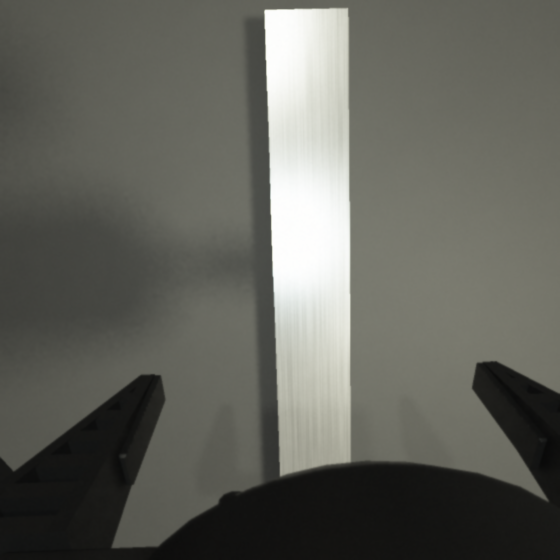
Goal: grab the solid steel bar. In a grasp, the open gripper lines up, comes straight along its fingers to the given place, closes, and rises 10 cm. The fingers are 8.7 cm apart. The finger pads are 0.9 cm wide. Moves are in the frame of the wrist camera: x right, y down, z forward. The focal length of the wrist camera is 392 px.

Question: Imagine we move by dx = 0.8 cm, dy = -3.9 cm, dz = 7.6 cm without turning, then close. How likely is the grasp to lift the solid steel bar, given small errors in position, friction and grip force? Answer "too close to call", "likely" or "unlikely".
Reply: too close to call

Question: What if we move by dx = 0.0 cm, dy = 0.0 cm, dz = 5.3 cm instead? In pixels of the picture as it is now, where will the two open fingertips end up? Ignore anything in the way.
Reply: [201, 352] and [410, 344]
